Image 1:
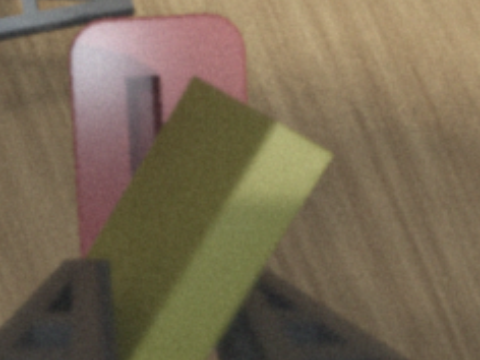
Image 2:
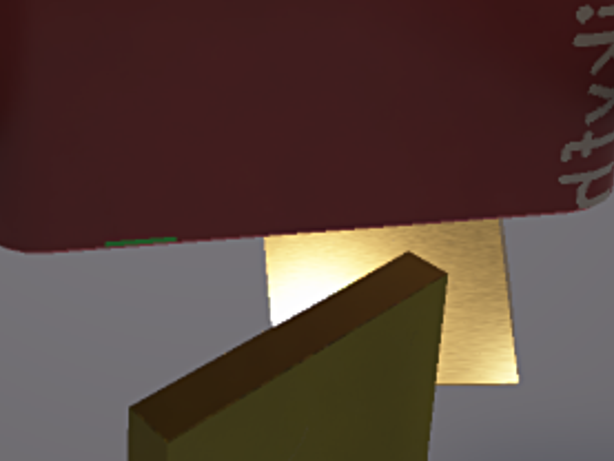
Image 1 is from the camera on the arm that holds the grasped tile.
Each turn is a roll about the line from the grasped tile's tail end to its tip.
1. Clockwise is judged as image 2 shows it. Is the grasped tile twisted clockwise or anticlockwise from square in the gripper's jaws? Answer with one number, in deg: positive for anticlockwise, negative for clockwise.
30.8

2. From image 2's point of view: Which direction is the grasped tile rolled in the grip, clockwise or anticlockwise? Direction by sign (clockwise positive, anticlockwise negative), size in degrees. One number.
-30.8

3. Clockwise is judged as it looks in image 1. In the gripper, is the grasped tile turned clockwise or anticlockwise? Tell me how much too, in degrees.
30.8 deg clockwise
